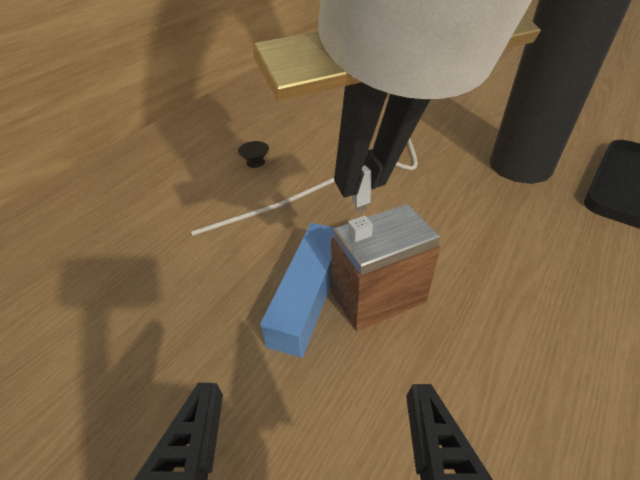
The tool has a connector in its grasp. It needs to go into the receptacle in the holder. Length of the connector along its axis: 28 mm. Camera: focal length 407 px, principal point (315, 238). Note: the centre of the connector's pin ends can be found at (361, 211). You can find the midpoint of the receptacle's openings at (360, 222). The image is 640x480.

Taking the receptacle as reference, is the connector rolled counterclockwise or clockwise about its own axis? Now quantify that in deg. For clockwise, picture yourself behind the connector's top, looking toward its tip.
Unclear from this view: somewhere between 32° clockwise and 4° counterclockwise. I'd look again from closer, or from another side.

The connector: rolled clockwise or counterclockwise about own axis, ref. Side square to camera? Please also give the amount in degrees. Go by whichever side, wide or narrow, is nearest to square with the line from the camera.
Hard to tell from this view: probably between 24° counterclockwise and 60° counterclockwise. A closer look or another angle would help.
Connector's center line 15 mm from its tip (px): (361, 190)
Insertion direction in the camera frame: [0.03, 0.72, 0.69]
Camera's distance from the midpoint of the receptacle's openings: 24.3 cm
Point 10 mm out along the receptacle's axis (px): (361, 210)
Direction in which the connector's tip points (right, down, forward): [0.08, 0.73, 0.68]
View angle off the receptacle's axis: 48°
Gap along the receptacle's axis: 8.4 mm
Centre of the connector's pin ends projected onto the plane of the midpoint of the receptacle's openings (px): (360, 222)
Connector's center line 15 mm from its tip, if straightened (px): (362, 190)
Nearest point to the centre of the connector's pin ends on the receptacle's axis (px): (361, 212)
